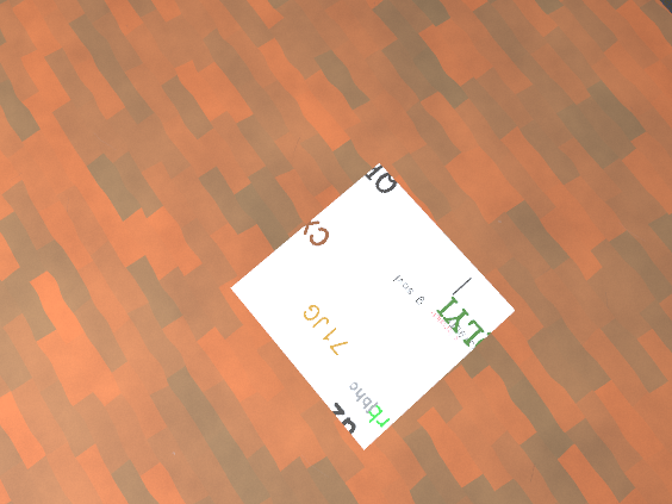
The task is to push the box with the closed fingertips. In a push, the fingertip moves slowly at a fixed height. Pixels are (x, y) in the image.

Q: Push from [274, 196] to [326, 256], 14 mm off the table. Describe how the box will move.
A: It slides along with almost no turn.
